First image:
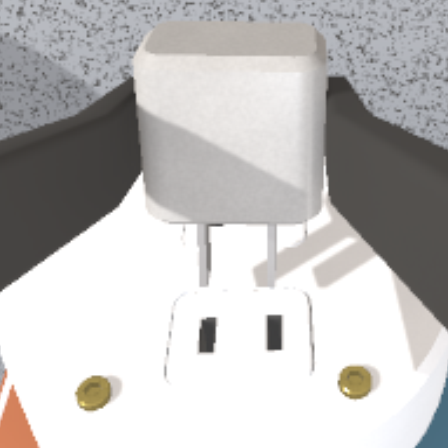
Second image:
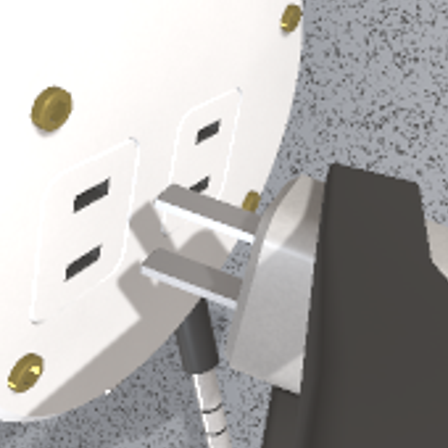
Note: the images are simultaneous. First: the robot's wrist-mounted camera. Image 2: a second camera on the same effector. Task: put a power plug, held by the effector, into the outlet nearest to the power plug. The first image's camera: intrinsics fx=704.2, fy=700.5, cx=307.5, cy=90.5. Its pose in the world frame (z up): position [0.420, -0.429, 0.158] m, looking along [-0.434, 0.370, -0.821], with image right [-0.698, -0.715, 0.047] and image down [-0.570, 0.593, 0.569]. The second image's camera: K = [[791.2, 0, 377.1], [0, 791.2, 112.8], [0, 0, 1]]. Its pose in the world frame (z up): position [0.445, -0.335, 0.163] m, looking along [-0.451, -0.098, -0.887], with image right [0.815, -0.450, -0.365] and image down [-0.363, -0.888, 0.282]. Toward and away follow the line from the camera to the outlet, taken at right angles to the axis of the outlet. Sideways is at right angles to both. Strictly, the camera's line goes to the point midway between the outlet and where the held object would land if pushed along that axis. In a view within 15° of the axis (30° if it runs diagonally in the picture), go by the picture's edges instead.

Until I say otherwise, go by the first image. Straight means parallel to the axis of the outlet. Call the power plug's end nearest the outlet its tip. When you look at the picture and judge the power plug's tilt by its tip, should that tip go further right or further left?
The tip should go further right.

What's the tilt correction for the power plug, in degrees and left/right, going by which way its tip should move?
3° right

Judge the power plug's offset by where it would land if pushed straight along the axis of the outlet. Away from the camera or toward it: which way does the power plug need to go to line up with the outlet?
toward

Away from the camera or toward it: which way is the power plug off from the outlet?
away

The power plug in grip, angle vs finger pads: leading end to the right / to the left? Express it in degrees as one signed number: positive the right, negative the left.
-1

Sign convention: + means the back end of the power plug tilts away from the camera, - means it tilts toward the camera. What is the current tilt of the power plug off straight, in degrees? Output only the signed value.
+10

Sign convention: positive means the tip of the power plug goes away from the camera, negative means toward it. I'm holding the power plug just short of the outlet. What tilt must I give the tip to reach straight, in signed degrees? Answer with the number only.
10

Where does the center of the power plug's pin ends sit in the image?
[239, 277]

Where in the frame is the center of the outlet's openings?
[241, 333]

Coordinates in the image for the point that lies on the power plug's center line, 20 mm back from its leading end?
[236, 190]

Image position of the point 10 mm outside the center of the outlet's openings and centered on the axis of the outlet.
[238, 299]

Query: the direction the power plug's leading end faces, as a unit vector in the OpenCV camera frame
[-0.02, 0.91, 0.42]

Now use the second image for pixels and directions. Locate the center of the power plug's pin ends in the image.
[154, 227]

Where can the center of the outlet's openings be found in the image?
[87, 229]

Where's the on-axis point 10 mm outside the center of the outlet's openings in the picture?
[139, 255]

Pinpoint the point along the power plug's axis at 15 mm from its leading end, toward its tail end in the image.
[239, 259]

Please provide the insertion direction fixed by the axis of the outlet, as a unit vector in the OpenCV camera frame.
[-0.90, -0.36, 0.26]

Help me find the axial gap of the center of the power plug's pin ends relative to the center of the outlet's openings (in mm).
7.2

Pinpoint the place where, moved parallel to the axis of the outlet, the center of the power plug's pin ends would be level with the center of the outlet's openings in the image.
[118, 209]

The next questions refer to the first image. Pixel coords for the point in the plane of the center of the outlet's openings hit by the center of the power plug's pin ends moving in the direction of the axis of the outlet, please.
[241, 302]
